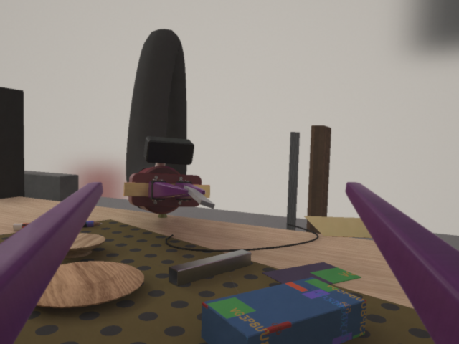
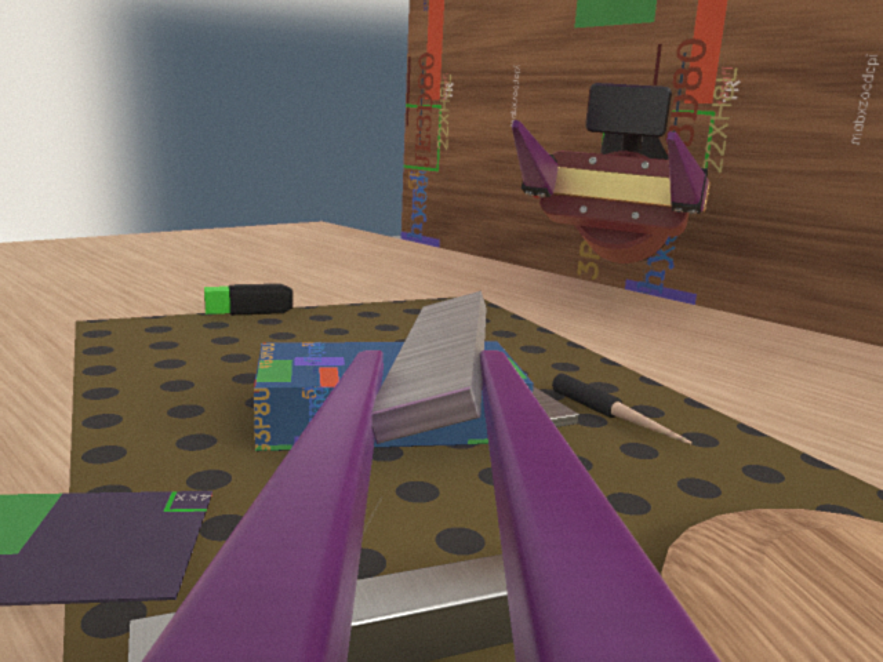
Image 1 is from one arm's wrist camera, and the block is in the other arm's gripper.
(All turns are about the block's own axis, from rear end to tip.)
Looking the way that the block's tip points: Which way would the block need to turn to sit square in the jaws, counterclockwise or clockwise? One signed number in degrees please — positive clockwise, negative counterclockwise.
17

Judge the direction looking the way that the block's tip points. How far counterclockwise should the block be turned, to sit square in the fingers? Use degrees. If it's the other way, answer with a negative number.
-17
